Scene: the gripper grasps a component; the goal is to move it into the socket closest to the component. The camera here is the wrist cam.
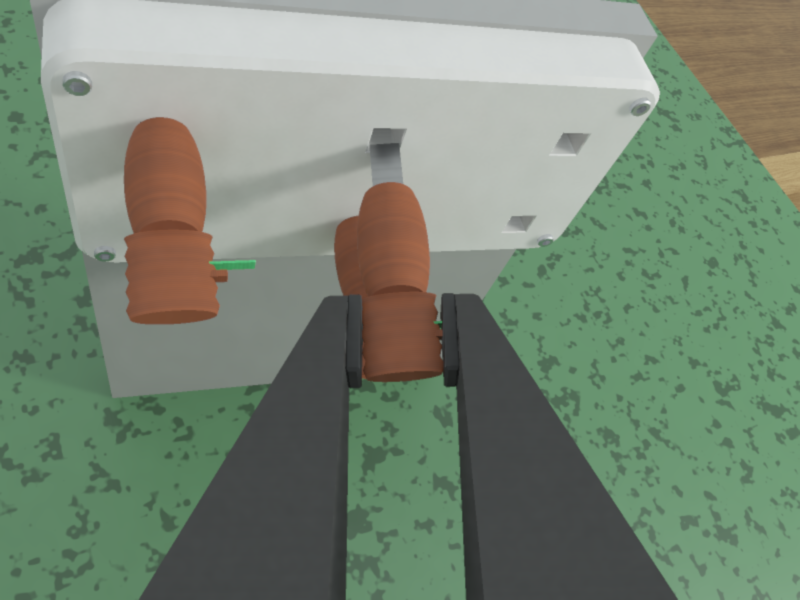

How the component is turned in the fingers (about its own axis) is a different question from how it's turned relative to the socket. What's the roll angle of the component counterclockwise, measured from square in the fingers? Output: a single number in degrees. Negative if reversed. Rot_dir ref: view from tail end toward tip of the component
0

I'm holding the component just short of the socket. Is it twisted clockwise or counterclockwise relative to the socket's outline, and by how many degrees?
Counterclockwise, 16 degrees.

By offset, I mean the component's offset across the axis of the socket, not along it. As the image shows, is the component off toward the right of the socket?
No

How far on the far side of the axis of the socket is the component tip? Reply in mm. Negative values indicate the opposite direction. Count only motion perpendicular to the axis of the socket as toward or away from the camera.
+2.6

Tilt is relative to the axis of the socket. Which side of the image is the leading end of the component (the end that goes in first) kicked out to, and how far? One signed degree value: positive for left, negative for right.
-8°

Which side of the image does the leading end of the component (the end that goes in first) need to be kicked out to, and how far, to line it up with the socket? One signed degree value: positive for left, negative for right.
8°

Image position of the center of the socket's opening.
x=385, y=141

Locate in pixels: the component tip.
x=384, y=153

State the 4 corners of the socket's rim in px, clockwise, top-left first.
x=373, y=128, x=405, y=129, x=397, y=152, x=366, y=152

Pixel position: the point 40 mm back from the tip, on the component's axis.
x=400, y=333

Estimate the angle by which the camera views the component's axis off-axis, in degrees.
50°

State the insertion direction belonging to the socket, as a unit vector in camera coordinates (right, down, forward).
[-0.21, -0.85, 0.48]

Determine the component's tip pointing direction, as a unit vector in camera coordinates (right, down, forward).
[-0.08, -0.87, 0.48]

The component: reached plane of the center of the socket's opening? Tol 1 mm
Yes

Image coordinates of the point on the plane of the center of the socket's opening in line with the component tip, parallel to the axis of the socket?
x=384, y=150

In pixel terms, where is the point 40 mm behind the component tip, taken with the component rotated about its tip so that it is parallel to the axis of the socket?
x=431, y=327
